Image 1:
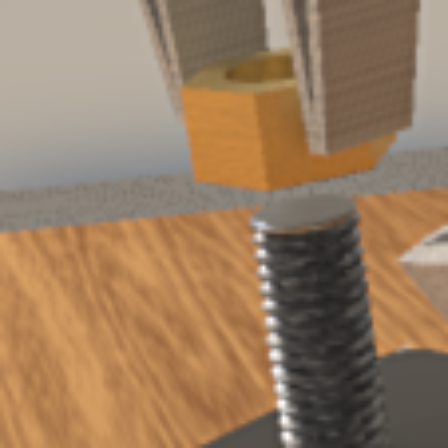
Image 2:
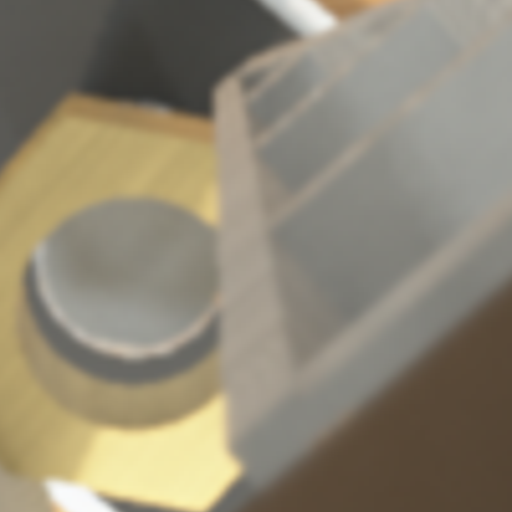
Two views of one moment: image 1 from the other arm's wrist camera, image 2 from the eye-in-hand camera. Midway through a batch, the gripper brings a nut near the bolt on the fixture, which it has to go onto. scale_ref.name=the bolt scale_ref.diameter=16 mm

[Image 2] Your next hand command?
It's lined up and straight, so guide it straight on.
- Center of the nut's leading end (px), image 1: (296, 161)
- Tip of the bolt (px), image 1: (303, 209)
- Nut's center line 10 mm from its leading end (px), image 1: (286, 92)
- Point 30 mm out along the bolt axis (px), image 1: (273, 1)
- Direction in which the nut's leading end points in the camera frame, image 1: [0.15, 0.94, 0.30]
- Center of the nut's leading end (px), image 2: (133, 277)
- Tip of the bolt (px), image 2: (133, 259)
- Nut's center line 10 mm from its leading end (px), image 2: (134, 304)
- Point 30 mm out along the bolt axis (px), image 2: (134, 344)
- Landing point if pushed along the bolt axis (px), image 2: (133, 259)
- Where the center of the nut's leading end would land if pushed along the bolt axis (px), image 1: (303, 209)
